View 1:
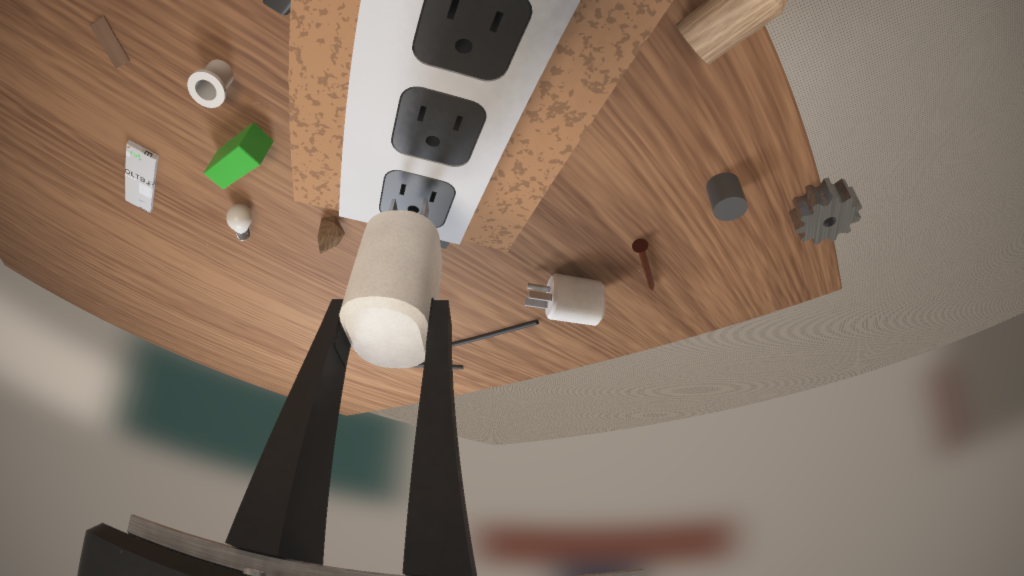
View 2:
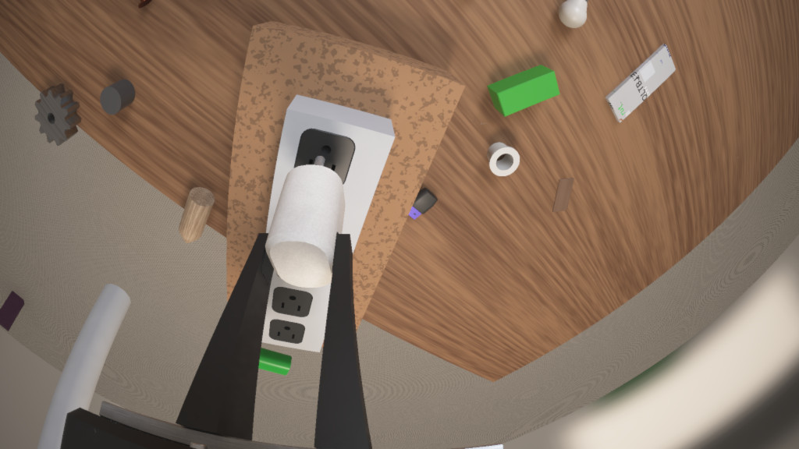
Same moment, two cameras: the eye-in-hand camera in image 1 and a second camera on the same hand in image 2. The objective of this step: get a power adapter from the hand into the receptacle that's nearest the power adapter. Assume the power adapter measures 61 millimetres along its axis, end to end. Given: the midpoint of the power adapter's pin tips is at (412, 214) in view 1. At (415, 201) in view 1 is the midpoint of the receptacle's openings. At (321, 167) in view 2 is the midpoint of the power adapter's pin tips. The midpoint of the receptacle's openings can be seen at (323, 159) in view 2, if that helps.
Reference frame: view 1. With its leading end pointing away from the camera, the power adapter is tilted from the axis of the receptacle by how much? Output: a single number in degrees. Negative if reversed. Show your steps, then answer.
If it were straight, the power adapter would be seen about 52° from end-on
It's seen about 40° from end-on
Its rear end leans 52 - 40 = 12° closer to the camera, so its leading end points farther from the camera
=> 12
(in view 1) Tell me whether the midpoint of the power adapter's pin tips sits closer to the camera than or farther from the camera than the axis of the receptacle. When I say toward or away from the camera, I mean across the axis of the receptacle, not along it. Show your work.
View 1: leading end at (412, 214), receptacle at (415, 201)
View 2: leading end at (321, 167), receptacle at (323, 159)
Let g be the gap along the axis, d the offset away from view 1's camera, and s the offset to the right in view 1
s ≈ -0.1 mm
In view 1 it looks 5.5 mm out along the axis: 0.77 g + 0.64 d = 5.5
In view 2 it looks 4.5 mm out along the axis: 0.45 g - 0.89 d - 0.02 s = 4.5
Solving: g = 8.0 mm, d = -1.0 mm
=> closer
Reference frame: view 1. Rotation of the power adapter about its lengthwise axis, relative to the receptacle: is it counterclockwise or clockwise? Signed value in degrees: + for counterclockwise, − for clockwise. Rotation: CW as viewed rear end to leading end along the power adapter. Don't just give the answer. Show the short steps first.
Across its leading end, its midline runs from (395, 214) to (429, 214)
Matched to the receptacle, that would run from (395, 210) to (429, 218)
So it's rolled about 19° counterclockwise
=> 19
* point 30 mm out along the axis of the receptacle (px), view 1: (401, 261)
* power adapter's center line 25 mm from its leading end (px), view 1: (402, 257)
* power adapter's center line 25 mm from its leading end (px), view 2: (314, 201)
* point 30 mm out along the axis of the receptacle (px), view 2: (317, 188)
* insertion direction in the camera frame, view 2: [-0.10, -0.60, 0.79]
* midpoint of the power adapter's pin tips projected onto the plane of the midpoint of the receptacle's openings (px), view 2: (323, 161)
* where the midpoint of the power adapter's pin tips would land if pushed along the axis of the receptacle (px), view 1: (415, 199)
